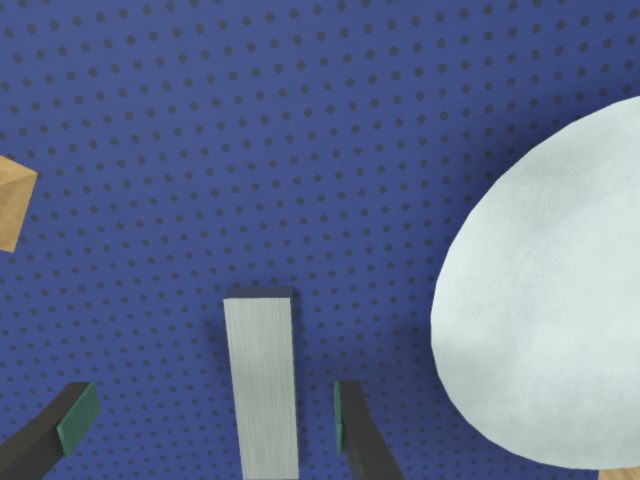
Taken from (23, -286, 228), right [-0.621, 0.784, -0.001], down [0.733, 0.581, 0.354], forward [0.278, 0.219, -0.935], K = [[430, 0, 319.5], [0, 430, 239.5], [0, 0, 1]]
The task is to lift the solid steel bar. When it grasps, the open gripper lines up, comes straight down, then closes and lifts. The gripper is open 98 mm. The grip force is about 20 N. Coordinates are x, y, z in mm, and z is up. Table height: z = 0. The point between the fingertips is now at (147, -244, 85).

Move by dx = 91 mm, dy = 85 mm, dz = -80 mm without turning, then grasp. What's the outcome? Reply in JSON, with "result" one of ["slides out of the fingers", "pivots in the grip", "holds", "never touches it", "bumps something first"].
{"result": "pivots in the grip"}
